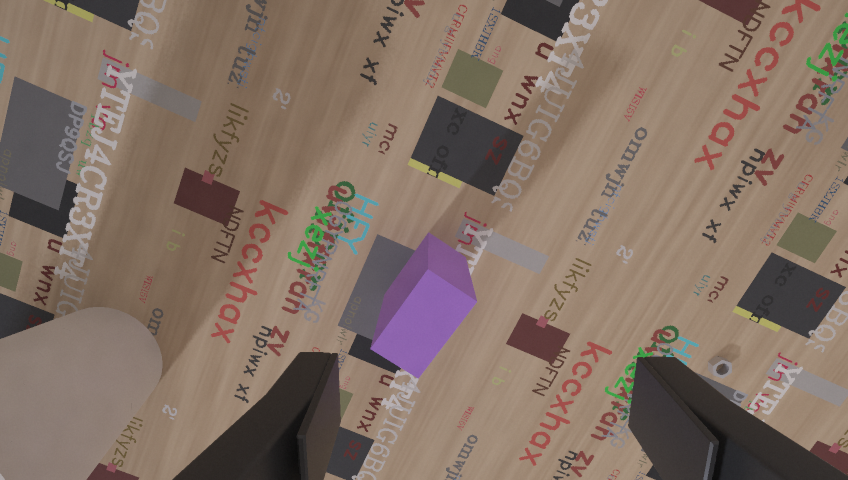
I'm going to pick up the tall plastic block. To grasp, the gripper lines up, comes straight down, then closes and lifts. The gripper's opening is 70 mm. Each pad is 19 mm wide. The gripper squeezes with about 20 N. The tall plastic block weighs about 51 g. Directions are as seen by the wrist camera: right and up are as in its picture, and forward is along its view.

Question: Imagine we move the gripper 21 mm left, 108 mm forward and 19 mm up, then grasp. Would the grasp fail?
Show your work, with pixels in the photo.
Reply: Open fingertips: (337, 276) and (486, 277)
Their height above the table: 21 mm
Way in: clear.
The fingers overlap it by 40 mm from their tips.
Width at the pads: 32 mm
Once gripped, the pads press on it head-on.
Weight: about 51 g
Center of mass: (423, 297), 8 mm horizontally from the middle of where it's gripped
The pads can hold that.
Answer: No.

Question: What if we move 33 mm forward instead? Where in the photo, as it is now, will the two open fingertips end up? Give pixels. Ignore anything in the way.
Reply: (358, 354) and (584, 357)
